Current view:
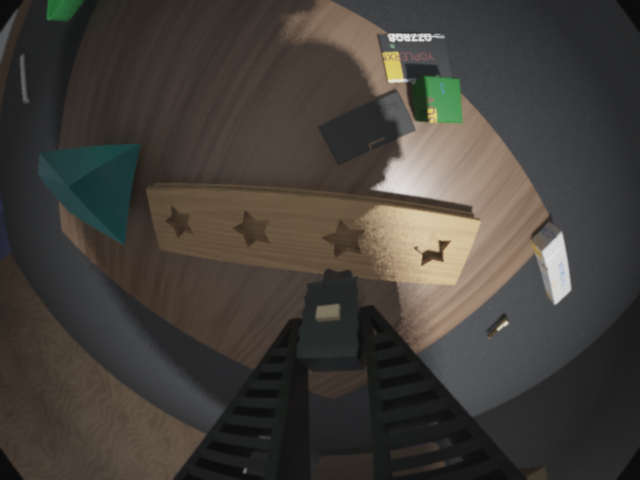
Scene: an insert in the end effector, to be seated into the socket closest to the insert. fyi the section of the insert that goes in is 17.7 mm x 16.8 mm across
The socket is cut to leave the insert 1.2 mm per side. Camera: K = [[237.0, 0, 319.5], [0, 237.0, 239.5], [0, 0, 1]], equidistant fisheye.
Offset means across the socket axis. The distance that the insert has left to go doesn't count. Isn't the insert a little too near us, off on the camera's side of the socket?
No
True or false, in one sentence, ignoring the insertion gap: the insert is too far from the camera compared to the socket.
True, it is too far from the camera.
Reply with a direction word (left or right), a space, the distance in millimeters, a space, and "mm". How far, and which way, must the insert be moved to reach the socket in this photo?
right 2.7 mm
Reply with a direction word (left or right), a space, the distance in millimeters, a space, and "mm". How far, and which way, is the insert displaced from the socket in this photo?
left 2.7 mm
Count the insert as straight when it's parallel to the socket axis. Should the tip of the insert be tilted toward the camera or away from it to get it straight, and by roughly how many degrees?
Away from the camera, 11°
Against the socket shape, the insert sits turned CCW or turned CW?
CCW
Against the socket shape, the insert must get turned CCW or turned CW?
CW
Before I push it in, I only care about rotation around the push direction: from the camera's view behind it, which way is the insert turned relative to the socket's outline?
Counterclockwise
